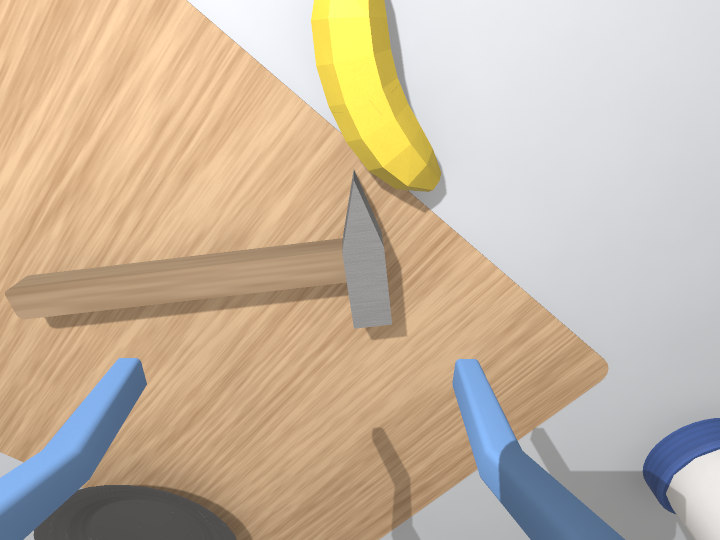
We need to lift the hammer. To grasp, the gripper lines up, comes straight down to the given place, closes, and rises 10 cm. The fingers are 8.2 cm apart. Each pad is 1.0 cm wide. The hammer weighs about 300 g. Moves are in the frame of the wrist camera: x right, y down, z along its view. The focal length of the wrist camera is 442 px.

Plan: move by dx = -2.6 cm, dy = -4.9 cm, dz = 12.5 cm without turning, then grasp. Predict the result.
A finger hits the hammer on the way in.

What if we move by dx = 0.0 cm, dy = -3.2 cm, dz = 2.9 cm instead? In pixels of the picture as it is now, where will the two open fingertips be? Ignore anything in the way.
(186, 254) and (435, 256)

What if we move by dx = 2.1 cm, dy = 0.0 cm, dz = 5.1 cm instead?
(265, 341) and (480, 342)

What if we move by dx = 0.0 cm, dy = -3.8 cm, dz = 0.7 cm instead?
(156, 231) and (448, 234)
